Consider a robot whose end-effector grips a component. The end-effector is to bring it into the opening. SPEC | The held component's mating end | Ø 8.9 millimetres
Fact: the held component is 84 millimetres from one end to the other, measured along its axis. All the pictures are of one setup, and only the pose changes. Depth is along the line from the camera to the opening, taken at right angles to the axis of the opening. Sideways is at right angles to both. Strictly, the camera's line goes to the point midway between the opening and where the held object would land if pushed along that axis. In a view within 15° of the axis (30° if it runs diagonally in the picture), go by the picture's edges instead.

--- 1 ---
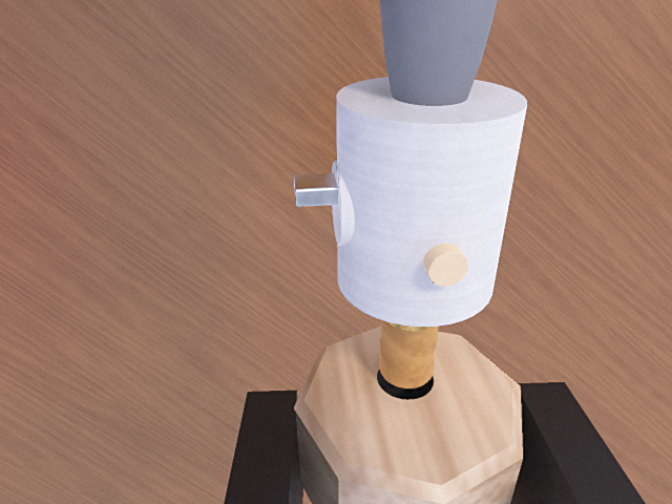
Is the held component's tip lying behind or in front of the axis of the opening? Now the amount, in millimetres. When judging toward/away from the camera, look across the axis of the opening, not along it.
0.0 mm
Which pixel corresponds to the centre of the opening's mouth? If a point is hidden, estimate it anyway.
(405, 378)
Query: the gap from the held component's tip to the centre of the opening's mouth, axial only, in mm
1.9

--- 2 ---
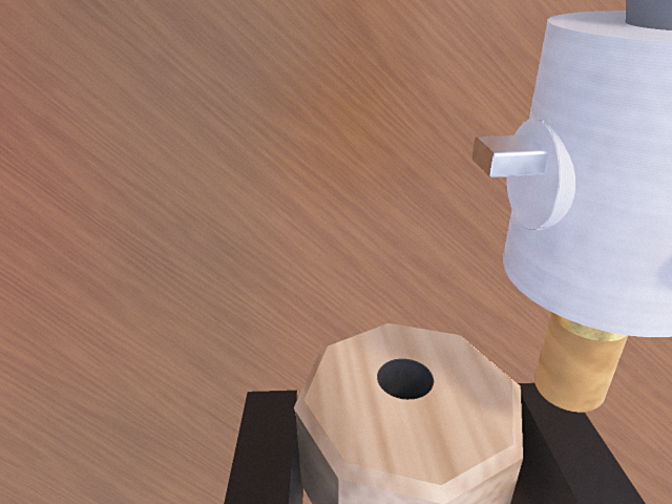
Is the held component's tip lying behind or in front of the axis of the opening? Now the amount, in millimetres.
5.7 mm in front
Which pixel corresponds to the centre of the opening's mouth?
(405, 378)
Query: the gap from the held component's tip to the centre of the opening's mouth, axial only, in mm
11.5

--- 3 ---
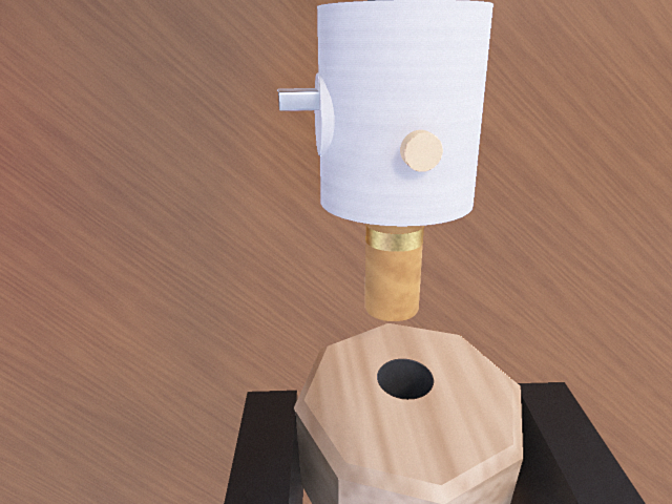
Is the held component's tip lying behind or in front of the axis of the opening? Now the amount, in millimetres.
4.1 mm behind
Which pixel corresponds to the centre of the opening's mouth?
(405, 378)
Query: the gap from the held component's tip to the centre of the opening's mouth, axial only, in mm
11.3

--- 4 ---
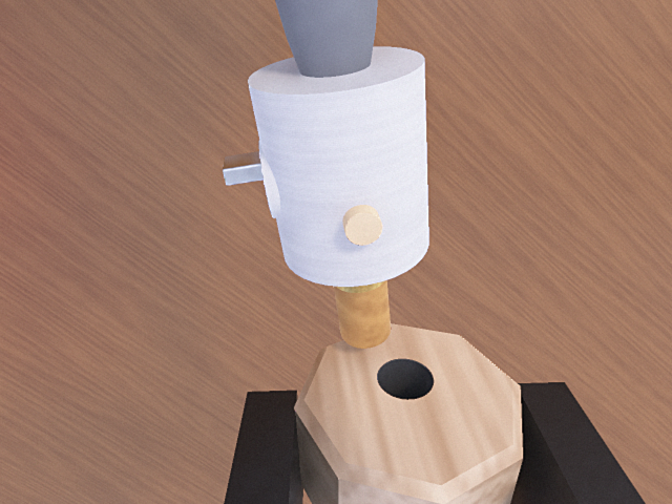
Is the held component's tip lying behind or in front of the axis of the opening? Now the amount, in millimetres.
5.9 mm behind
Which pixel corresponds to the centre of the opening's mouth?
(405, 378)
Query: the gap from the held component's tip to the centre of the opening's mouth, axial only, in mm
4.5

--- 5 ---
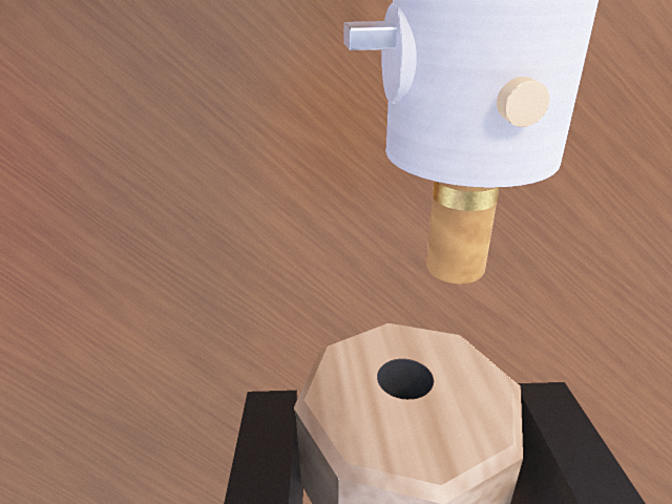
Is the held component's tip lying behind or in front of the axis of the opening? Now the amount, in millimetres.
4.3 mm behind
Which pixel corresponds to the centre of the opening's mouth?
(405, 378)
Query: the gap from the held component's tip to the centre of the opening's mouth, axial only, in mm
20.2

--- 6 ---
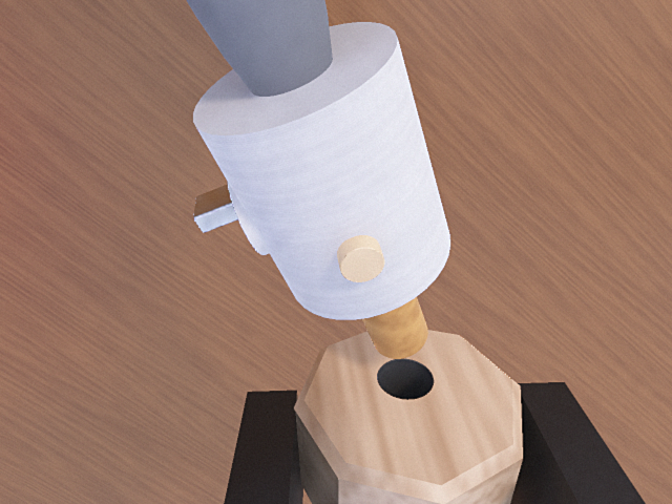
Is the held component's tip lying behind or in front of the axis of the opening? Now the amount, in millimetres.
0.7 mm in front
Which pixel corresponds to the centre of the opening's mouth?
(405, 378)
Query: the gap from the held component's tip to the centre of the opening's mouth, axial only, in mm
9.5

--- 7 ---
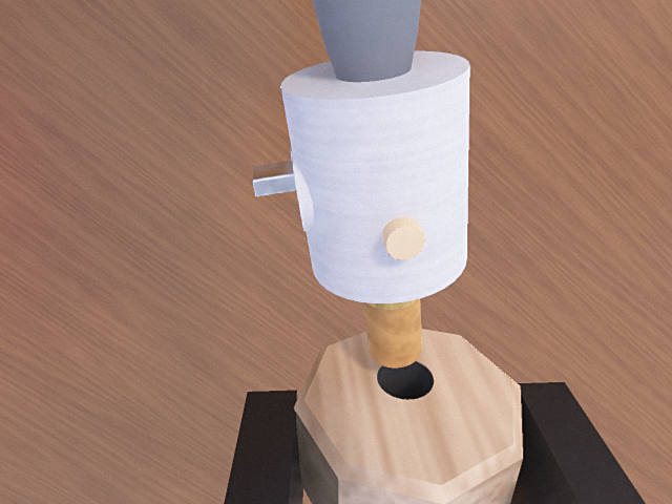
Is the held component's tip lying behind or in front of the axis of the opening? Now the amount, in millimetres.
1.5 mm behind
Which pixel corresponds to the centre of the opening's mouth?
(405, 378)
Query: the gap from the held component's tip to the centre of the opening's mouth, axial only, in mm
4.8

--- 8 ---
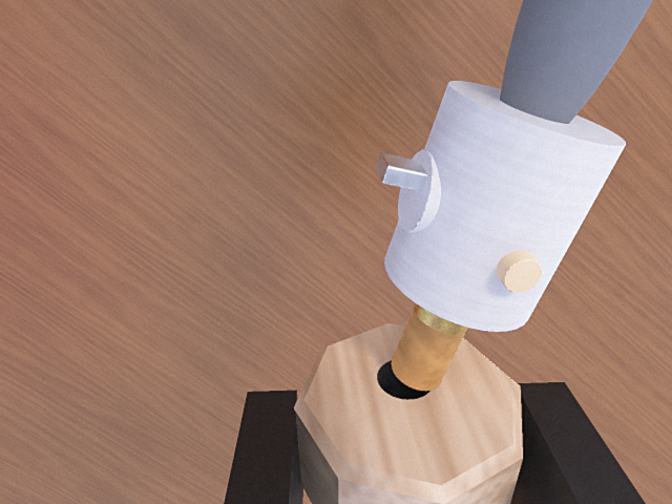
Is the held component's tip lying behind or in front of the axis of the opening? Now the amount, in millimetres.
0.4 mm behind
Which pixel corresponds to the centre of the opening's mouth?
(405, 378)
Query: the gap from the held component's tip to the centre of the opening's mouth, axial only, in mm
1.3
